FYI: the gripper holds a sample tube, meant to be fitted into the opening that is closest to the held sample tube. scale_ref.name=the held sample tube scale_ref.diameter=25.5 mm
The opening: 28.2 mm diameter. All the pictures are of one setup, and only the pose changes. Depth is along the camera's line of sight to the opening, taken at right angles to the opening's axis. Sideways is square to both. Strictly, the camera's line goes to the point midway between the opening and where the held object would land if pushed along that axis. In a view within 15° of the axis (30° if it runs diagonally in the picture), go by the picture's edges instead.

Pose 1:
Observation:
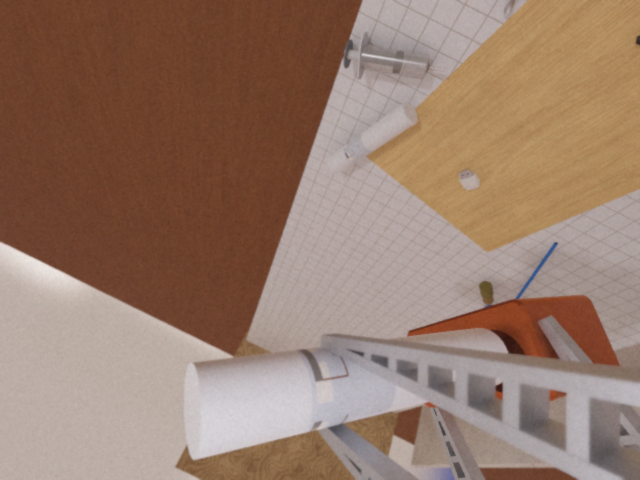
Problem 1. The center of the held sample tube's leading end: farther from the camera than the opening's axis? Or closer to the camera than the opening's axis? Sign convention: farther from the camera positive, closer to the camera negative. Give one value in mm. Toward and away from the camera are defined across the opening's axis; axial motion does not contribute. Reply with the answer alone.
1

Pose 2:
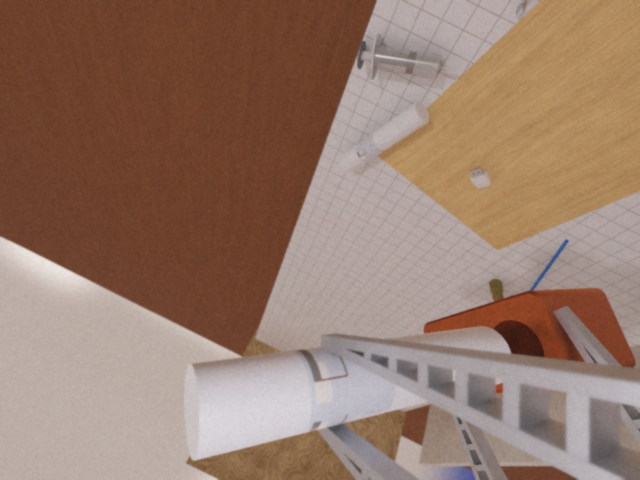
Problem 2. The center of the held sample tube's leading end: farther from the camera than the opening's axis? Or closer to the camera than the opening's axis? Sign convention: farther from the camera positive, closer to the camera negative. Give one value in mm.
0

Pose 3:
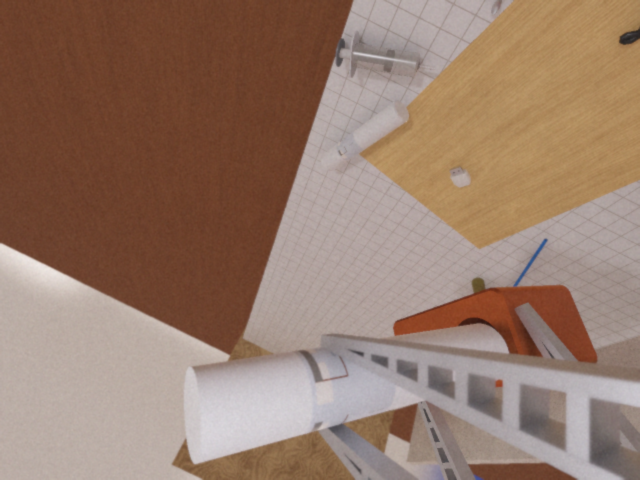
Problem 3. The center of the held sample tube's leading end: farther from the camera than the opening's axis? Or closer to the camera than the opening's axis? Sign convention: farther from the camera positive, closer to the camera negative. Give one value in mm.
-7

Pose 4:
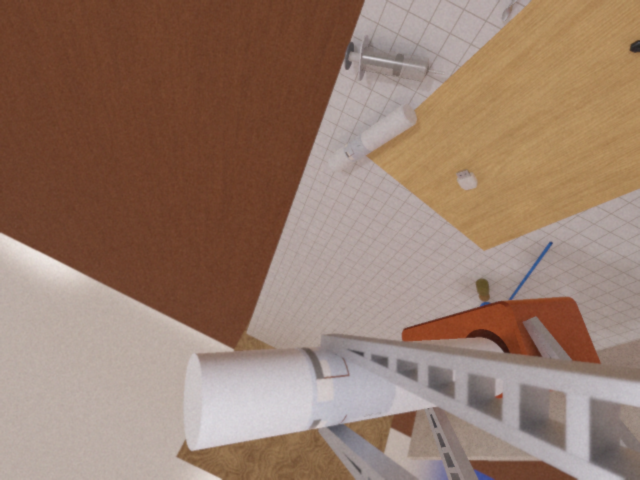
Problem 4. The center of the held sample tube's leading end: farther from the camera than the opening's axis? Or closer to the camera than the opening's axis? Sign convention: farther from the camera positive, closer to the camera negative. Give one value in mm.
-8

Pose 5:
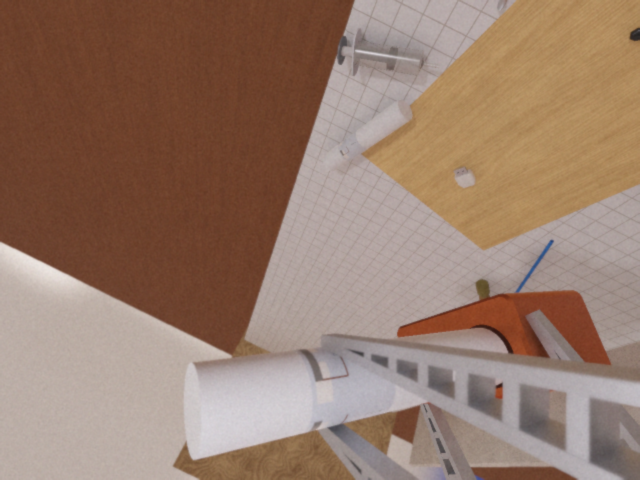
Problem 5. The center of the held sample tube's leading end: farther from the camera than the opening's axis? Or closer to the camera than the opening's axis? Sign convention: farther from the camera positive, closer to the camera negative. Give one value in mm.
0

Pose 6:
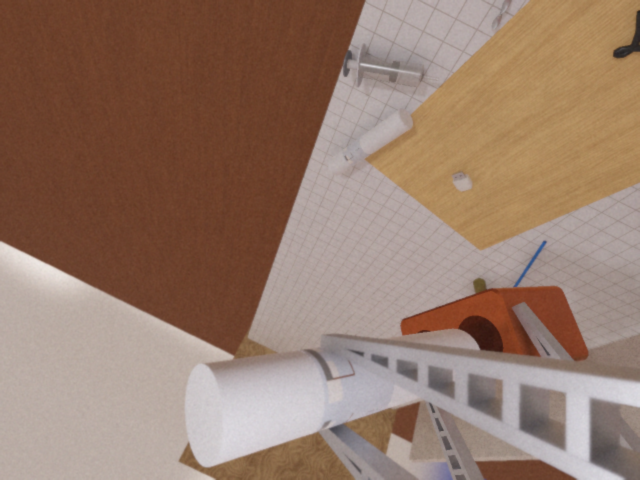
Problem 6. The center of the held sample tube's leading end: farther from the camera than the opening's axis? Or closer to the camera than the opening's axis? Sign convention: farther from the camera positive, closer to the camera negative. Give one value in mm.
-3

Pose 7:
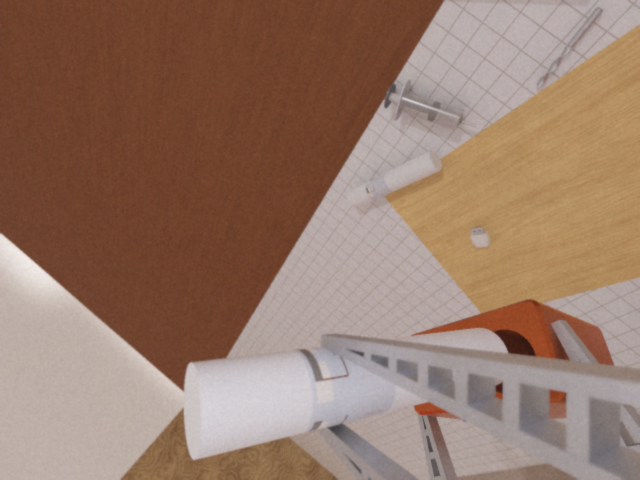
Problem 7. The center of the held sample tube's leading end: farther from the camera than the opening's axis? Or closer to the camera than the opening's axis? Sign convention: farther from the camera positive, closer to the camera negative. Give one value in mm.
6

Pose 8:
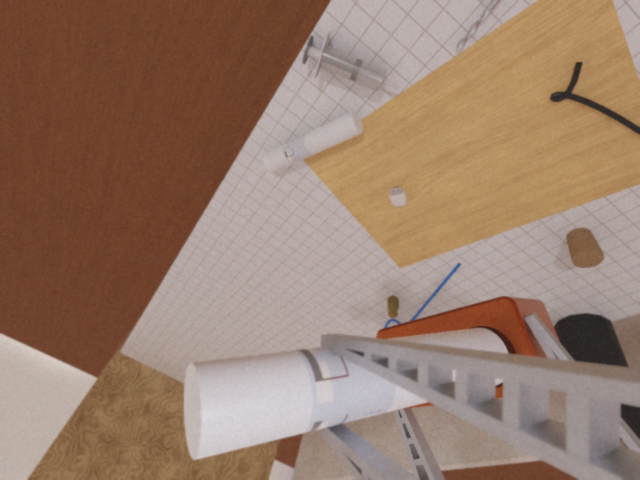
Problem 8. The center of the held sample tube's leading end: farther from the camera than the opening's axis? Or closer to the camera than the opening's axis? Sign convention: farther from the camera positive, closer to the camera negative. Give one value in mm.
-2
